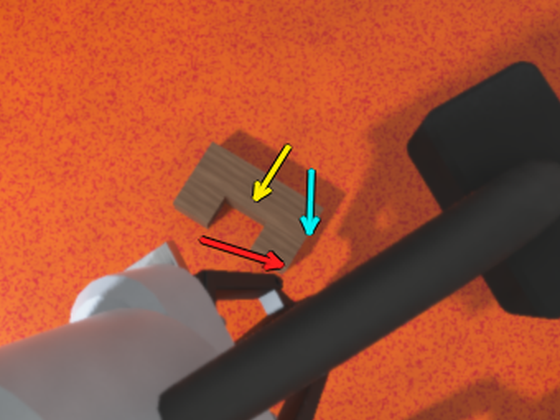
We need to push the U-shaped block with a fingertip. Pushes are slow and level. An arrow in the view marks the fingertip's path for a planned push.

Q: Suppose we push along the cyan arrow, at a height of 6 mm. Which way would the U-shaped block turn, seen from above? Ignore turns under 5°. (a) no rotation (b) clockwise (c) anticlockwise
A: b
